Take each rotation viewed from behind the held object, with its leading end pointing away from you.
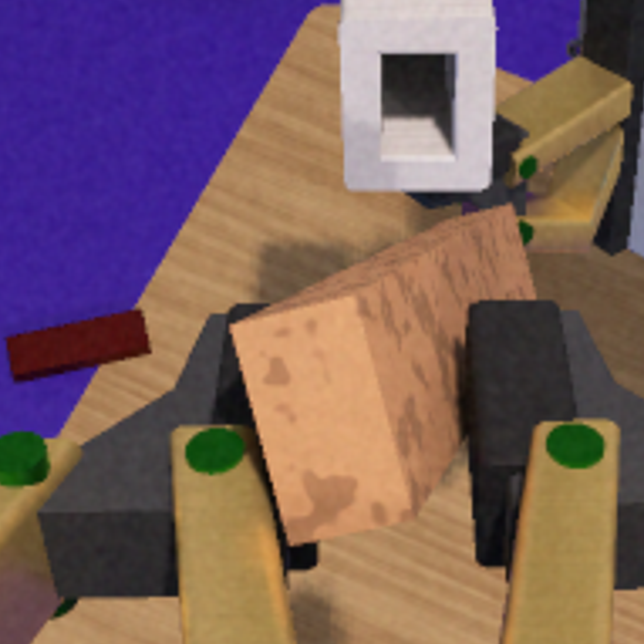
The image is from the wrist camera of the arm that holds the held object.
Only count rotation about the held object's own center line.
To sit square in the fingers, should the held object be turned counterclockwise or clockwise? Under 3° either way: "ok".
clockwise
